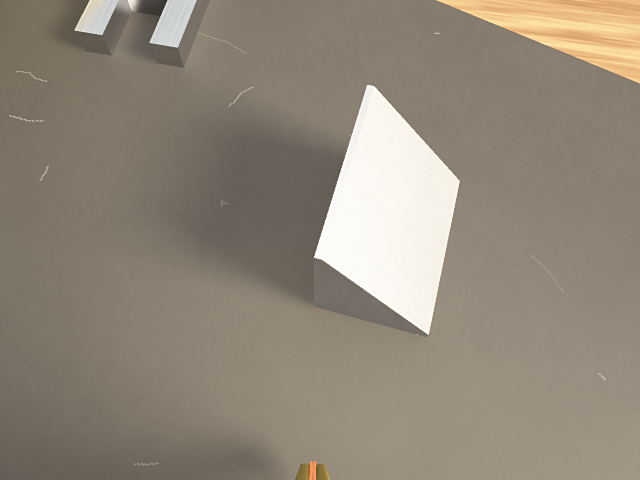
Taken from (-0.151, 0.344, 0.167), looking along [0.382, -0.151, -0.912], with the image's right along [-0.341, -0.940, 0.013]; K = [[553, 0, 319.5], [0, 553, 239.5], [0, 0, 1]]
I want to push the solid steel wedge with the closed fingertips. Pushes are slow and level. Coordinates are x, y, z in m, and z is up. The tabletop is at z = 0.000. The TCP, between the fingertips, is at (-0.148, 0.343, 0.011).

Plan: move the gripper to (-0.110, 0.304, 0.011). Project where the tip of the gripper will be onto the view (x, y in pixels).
(394, 297)

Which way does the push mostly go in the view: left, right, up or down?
up

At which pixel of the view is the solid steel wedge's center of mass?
(378, 219)

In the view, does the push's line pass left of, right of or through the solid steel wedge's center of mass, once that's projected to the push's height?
Right of it

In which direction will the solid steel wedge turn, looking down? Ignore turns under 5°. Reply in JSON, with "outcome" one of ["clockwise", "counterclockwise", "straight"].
{"outcome": "counterclockwise"}

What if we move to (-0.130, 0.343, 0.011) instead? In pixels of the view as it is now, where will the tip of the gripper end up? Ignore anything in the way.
(288, 408)
